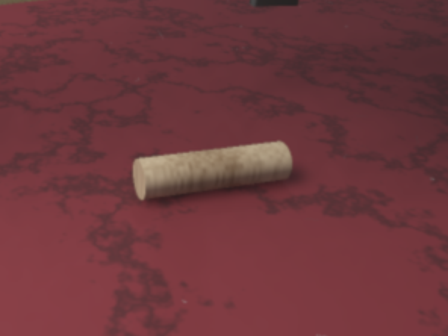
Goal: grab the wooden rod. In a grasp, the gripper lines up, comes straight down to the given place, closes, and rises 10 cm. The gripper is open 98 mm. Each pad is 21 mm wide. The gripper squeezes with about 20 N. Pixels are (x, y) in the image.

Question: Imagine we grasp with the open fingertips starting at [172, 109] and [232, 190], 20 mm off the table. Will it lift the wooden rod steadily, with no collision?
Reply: No
